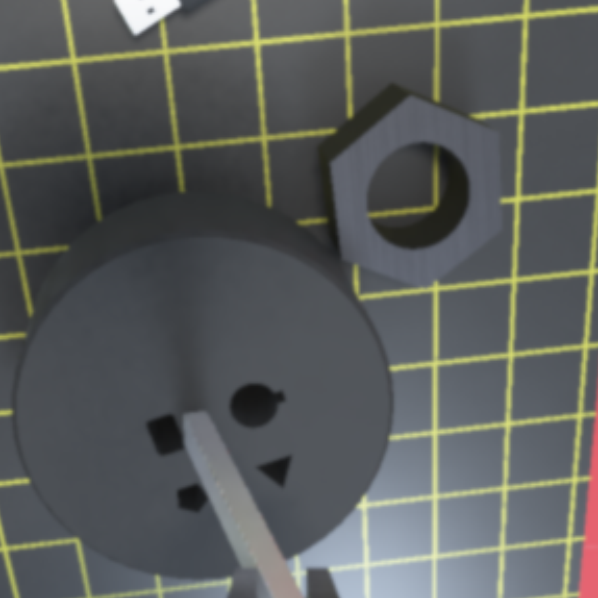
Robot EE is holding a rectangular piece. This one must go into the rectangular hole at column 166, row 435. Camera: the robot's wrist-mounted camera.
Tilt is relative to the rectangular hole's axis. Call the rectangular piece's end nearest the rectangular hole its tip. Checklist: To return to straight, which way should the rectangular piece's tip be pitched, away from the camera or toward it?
The tip should be pitched 6° away from the camera.

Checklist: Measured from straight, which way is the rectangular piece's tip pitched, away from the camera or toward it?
The tip is pitched 6° toward the camera.

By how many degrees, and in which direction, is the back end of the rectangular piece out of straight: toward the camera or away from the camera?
6°, away from the camera

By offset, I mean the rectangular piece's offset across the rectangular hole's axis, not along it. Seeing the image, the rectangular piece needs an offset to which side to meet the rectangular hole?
The left

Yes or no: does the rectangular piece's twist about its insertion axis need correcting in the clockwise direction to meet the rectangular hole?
No

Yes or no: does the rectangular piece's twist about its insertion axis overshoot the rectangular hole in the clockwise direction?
Yes

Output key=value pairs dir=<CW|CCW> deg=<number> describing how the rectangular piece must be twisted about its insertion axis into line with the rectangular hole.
dir=CCW deg=18

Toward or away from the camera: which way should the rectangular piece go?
Away from the camera

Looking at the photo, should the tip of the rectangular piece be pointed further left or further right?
It should be pointed further right.

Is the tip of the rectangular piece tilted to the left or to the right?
The tip is tilted to the left.

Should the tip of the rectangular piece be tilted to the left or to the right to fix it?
The tip should be tilted to the right.
